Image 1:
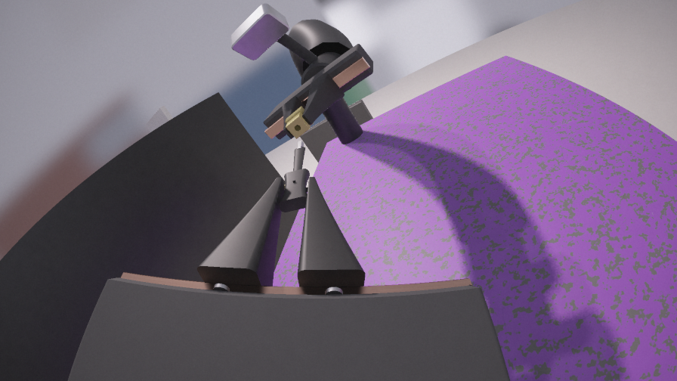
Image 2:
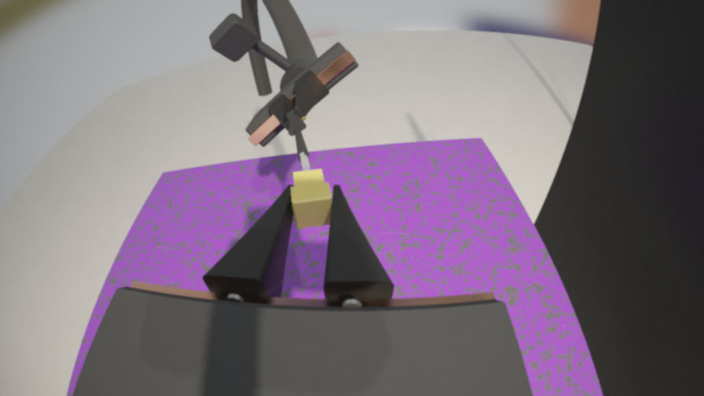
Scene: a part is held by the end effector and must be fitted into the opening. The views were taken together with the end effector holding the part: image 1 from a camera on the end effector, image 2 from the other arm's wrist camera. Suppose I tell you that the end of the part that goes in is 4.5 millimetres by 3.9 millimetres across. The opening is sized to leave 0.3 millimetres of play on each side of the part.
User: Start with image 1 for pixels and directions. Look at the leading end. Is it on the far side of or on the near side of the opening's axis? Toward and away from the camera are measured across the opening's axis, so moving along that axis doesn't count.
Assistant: Far side
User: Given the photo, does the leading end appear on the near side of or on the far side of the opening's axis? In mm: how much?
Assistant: Far side, 3.5 mm
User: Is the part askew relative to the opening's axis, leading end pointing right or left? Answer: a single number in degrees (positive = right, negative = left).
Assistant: -1
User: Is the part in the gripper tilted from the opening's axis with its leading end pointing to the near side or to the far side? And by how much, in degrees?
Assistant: Far side, 2°
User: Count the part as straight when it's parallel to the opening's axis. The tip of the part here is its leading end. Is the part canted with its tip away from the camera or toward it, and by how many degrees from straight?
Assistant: Tip away from the camera, 2°
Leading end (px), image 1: [300, 143]
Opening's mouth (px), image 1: [297, 128]
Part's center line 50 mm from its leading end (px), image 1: [297, 174]
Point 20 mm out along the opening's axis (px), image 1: [295, 137]
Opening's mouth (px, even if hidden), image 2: [308, 181]
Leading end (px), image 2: [306, 168]
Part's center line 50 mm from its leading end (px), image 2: [297, 129]
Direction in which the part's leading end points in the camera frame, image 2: [0.25, 0.61, -0.75]
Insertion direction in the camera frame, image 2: [0.20, 0.61, -0.76]
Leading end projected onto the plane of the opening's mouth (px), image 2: [309, 190]
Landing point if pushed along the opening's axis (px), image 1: [302, 133]
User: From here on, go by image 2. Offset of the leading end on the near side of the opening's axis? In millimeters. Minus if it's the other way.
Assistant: -5.8
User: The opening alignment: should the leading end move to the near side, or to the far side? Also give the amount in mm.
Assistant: Near side, 5.8 mm
